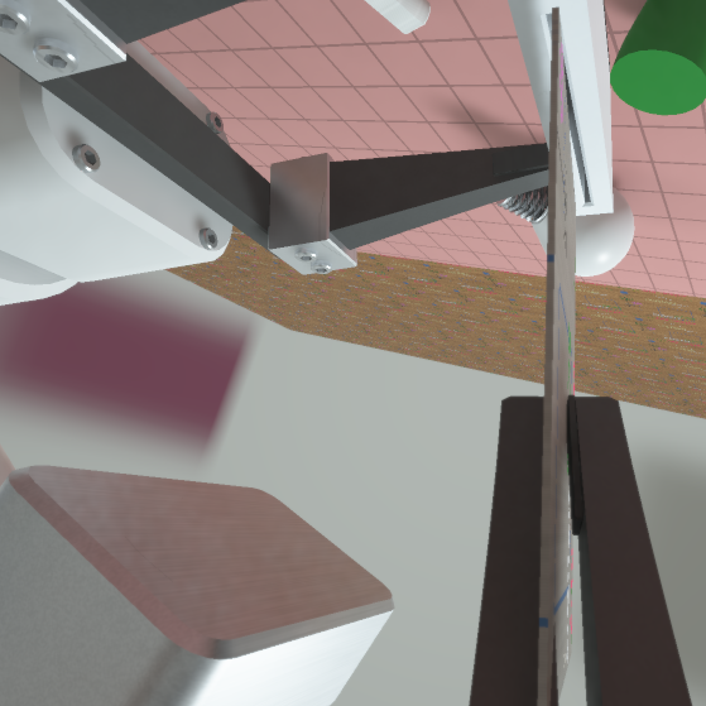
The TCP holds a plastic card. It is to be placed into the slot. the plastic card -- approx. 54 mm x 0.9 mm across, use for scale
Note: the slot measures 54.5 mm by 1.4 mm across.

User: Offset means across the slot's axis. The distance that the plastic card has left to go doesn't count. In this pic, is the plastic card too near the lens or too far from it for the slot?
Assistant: Too near
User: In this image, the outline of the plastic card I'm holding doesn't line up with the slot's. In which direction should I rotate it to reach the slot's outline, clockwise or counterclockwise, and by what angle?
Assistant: Counterclockwise, 4°.
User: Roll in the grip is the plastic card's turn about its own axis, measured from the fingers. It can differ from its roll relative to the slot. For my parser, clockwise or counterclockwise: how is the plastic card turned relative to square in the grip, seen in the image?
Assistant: counterclockwise
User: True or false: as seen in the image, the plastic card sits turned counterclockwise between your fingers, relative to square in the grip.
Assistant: True
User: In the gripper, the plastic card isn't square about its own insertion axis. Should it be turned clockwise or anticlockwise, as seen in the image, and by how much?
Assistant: clockwise, 8°
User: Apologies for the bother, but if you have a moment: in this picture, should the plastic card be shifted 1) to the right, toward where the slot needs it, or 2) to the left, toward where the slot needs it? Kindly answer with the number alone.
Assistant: 1
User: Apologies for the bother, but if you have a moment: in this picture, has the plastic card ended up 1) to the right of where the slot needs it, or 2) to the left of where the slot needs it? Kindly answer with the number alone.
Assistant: 2
